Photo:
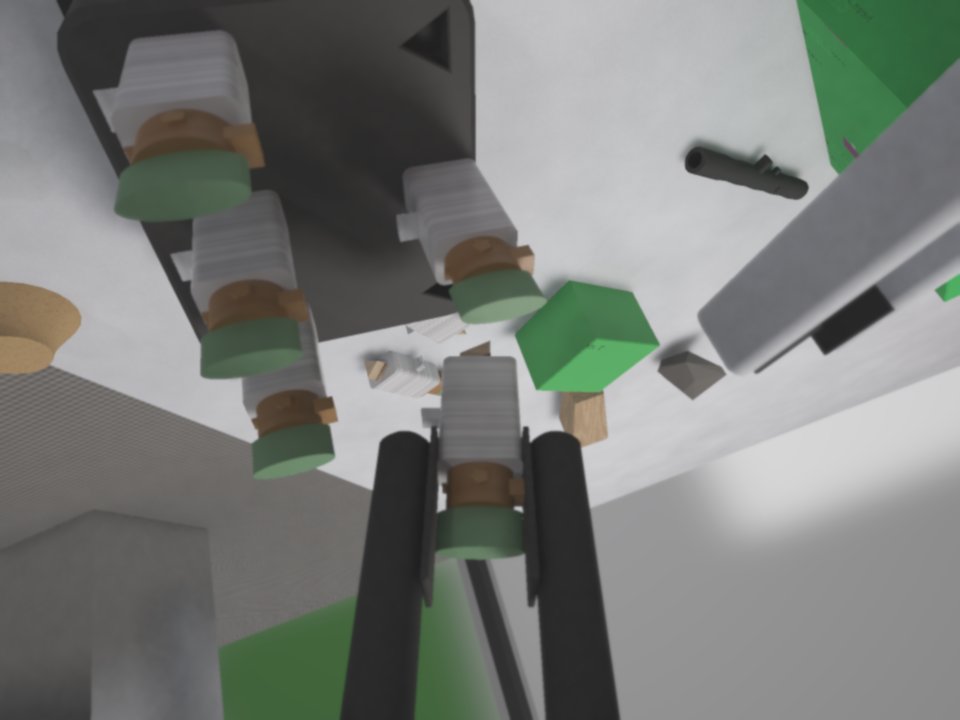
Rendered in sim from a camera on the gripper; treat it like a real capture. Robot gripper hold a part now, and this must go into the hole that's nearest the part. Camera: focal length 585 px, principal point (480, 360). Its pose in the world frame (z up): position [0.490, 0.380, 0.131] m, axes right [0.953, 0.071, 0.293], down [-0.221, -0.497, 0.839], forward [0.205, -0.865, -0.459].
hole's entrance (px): (446, 288)
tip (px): (479, 352)
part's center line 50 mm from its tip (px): (479, 511)
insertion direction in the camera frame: [-0.30, -0.70, 0.65]
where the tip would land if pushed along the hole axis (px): (453, 291)
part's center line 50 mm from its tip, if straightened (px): (546, 502)
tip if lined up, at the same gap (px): (472, 350)

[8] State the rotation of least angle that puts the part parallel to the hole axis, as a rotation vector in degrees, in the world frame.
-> [0, 17, -4]

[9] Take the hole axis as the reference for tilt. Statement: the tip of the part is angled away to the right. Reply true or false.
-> true

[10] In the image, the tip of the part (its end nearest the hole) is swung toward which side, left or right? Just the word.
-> right

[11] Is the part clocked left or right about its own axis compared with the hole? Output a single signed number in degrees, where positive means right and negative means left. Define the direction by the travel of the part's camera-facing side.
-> 0

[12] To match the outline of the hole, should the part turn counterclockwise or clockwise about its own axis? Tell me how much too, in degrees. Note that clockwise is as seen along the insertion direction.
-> 0°

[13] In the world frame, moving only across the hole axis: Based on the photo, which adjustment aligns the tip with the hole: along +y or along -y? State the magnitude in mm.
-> +y, 2 mm

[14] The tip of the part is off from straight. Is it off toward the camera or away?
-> away

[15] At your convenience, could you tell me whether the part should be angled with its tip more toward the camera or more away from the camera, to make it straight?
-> Toward

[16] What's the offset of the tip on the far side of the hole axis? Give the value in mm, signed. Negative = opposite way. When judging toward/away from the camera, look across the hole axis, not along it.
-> 2

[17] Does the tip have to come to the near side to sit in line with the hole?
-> yes

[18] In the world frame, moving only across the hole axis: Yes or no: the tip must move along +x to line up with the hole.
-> no
